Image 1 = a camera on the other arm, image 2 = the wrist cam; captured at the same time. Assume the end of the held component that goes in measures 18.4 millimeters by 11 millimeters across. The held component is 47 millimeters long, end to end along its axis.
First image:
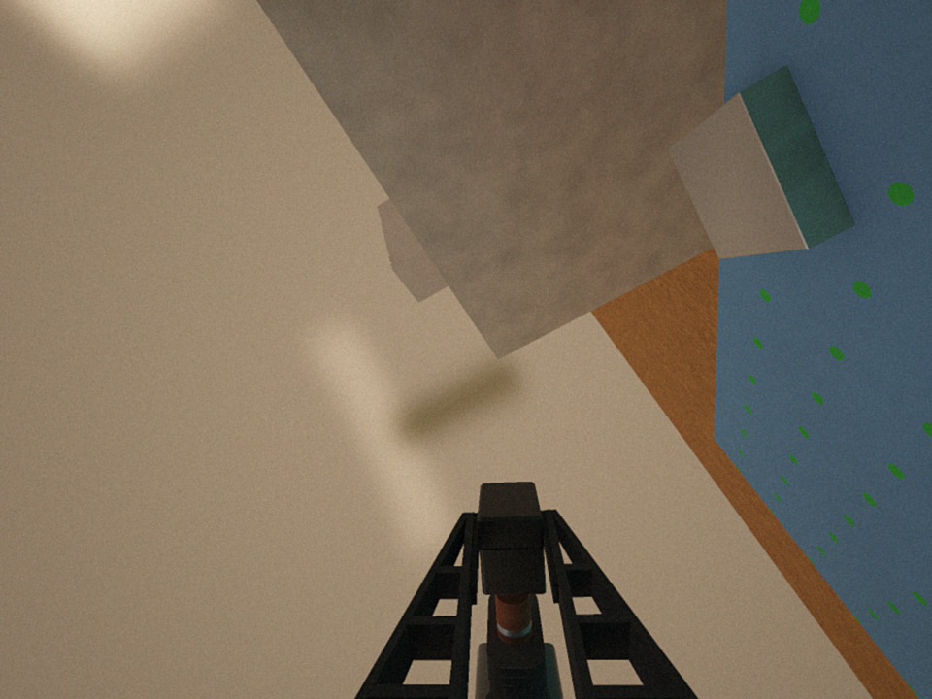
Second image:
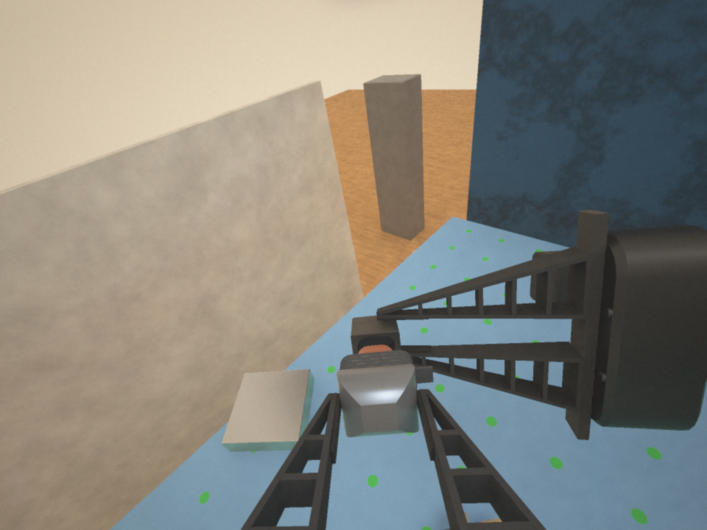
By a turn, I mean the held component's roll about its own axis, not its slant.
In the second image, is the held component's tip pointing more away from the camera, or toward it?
away
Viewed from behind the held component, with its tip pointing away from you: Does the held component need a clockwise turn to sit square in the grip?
yes
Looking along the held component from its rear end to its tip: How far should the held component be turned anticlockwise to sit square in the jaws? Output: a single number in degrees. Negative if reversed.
-3
